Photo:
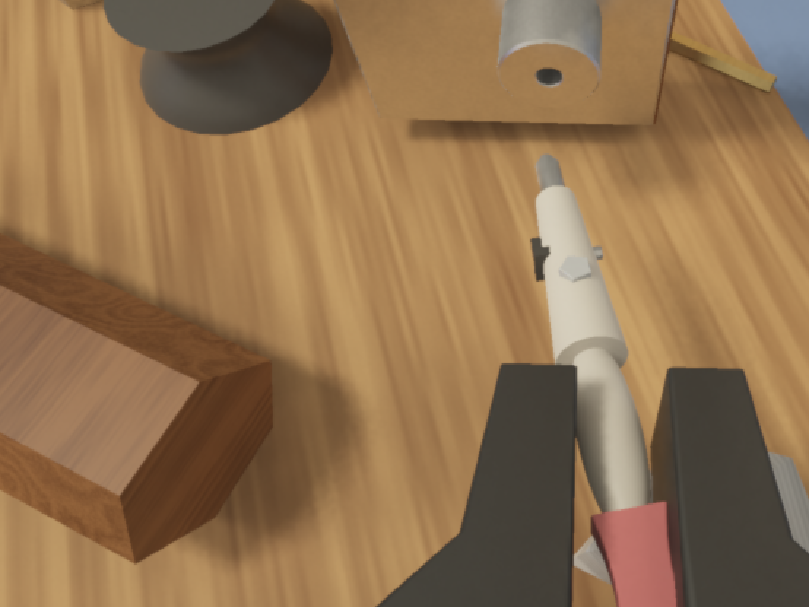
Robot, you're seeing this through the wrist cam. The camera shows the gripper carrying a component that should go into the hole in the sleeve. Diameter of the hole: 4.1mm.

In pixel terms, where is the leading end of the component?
(545, 158)
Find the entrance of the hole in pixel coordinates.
(549, 77)
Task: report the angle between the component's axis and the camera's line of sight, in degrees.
39 deg
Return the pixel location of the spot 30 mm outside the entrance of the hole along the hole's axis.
(540, 254)
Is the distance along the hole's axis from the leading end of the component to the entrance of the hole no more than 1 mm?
no
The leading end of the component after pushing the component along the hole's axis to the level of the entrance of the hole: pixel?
(549, 87)
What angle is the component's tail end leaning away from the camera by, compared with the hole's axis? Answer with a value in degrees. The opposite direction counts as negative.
-19
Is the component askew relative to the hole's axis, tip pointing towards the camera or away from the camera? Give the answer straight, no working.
away
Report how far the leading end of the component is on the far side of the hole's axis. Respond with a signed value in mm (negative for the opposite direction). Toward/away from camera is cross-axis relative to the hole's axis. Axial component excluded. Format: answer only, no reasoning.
2.5
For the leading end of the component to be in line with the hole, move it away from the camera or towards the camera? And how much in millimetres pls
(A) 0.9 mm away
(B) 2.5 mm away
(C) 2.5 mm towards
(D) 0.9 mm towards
C
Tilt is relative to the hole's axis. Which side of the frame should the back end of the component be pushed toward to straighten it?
Left
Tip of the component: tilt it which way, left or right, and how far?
10° to the right
